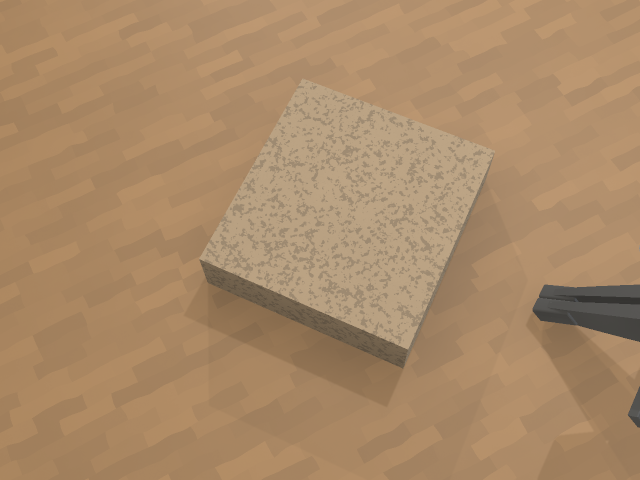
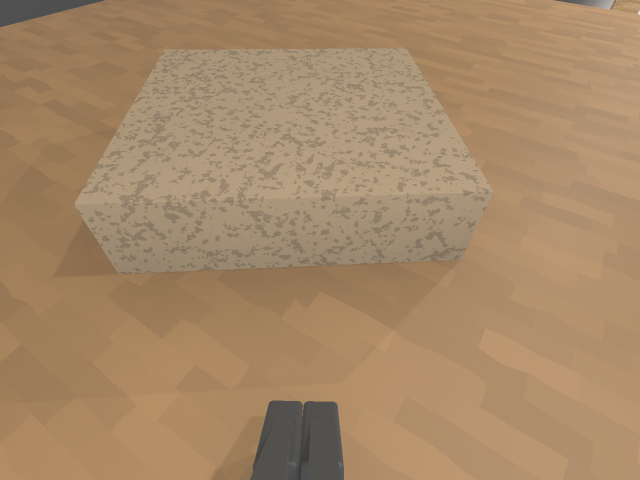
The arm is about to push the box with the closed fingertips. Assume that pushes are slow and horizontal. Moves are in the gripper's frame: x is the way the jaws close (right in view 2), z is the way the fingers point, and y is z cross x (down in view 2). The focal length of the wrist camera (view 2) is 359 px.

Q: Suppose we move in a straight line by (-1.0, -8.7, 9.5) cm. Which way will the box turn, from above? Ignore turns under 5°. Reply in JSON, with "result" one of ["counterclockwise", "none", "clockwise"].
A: {"result": "none"}

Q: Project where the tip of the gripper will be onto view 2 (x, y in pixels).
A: (295, 164)

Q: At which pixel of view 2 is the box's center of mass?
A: (290, 139)
